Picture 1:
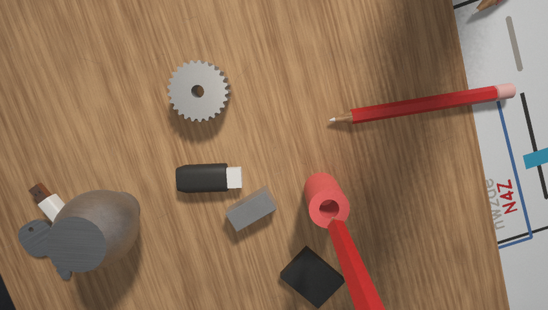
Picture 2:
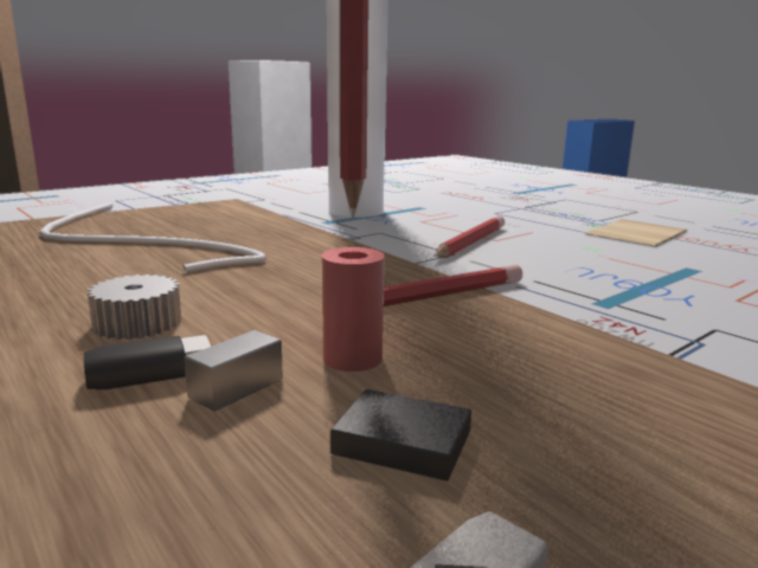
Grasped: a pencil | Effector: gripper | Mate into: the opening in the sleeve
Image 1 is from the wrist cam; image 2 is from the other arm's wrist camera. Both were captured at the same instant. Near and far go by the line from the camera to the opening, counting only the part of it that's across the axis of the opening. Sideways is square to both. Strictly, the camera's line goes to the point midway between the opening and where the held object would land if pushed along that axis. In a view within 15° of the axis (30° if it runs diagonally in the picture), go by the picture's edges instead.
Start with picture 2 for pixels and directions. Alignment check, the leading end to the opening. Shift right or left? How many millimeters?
right, 0.1 mm
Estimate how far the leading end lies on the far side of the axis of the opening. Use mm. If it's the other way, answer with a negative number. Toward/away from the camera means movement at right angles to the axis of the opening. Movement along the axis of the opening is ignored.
-0.2
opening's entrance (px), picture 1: x=329, y=209
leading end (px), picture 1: x=332, y=217
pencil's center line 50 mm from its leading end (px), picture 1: x=348, y=257
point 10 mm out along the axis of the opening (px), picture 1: x=331, y=214
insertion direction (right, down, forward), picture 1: [0.01, -0.18, 0.98]
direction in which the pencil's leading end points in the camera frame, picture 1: [0.01, -0.19, 0.98]
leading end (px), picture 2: x=353, y=217
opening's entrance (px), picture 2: x=353, y=255
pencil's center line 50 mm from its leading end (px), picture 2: x=353, y=83
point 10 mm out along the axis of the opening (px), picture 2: x=353, y=230
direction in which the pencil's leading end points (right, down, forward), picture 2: [-0.02, 0.95, 0.32]
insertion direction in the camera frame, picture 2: [-0.02, 0.95, 0.31]
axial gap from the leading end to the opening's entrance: 15.4 mm
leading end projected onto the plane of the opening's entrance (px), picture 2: x=352, y=255
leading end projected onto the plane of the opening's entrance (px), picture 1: x=329, y=209
